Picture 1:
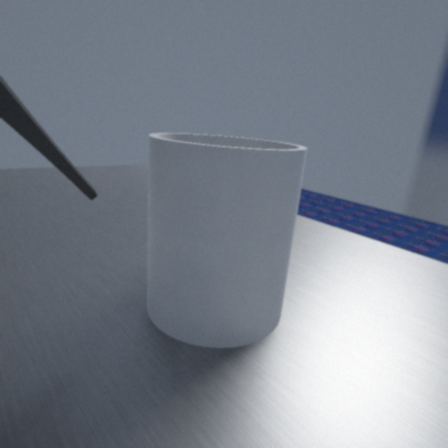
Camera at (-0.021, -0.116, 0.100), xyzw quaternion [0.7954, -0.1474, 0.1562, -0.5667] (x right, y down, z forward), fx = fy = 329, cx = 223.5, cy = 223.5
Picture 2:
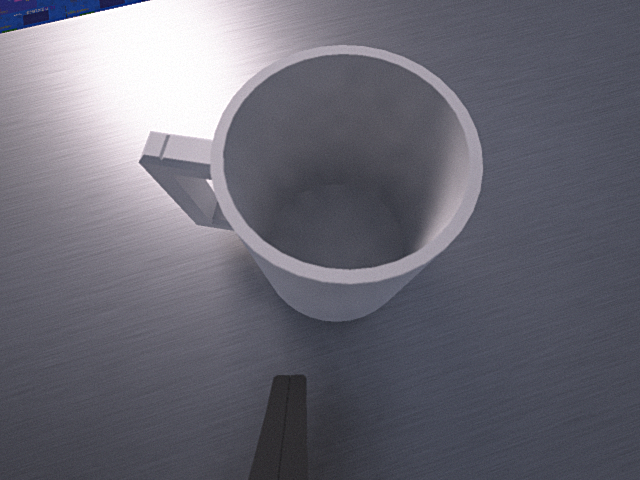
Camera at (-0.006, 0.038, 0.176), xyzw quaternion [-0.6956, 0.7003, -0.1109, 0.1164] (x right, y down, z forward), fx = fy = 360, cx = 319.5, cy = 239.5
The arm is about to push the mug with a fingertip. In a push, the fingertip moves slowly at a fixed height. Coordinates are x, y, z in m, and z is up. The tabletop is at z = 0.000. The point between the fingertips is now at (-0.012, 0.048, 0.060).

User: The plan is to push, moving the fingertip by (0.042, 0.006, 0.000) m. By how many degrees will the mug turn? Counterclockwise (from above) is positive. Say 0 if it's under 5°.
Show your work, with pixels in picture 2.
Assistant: The push goes from (290, 379) to (275, 245).
In picture 2, it goes mostly up.
The center of mass is at (323, 216). Projected to the push's height, it's at (323, 194).
The push's line passes left of the center of mass.
Pushing up, left of the center of mass, turns it clockwise.
Answer: -10
